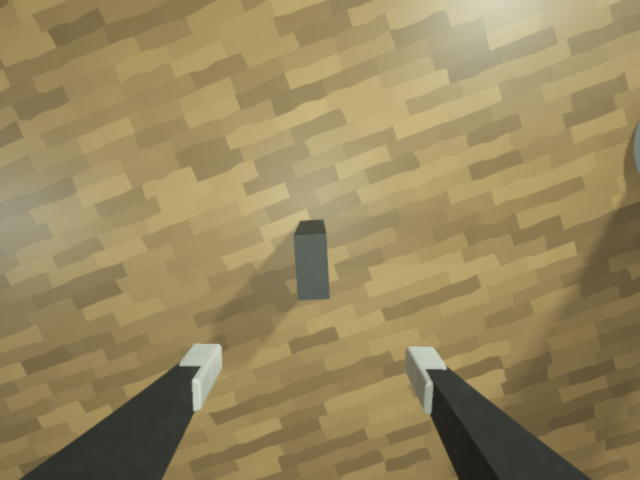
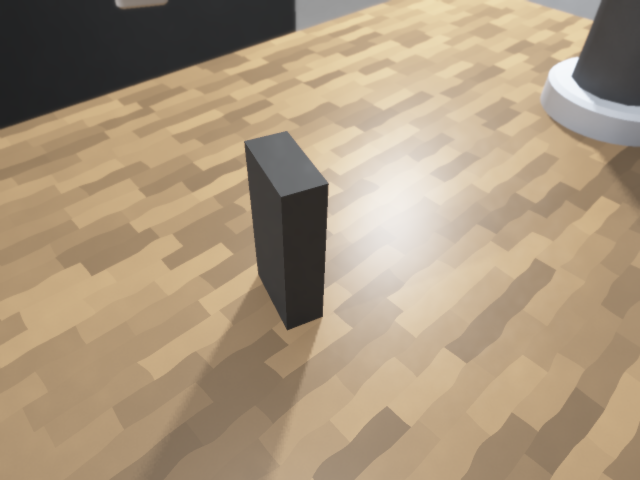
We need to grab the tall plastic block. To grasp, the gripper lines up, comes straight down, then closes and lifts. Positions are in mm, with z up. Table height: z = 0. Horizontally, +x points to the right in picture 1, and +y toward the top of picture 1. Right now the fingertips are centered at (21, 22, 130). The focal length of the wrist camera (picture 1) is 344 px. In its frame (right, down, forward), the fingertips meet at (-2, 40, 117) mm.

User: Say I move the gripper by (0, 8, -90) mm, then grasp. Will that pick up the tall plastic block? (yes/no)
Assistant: yes
